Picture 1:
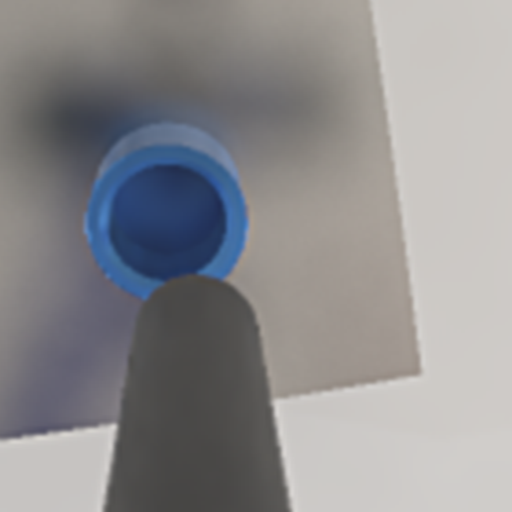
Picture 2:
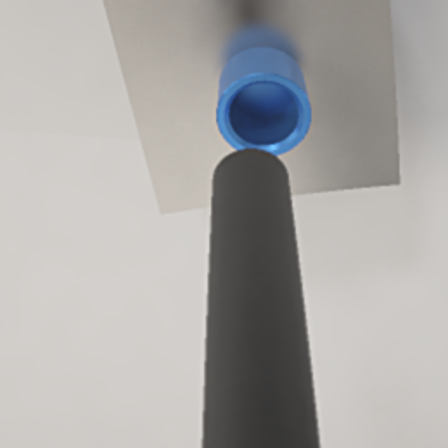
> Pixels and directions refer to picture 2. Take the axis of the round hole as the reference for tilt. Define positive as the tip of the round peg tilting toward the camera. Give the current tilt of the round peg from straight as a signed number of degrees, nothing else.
2
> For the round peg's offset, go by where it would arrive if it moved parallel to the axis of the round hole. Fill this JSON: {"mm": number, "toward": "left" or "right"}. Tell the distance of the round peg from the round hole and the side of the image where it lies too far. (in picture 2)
{"mm": 4, "toward": "left"}
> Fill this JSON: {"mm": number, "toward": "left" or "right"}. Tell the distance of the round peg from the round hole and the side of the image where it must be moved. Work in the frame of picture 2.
{"mm": 4, "toward": "right"}
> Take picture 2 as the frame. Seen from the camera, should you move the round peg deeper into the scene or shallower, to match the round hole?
Deeper
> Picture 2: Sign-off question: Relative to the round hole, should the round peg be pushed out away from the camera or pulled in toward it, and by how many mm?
Out away from the camera, 6 mm
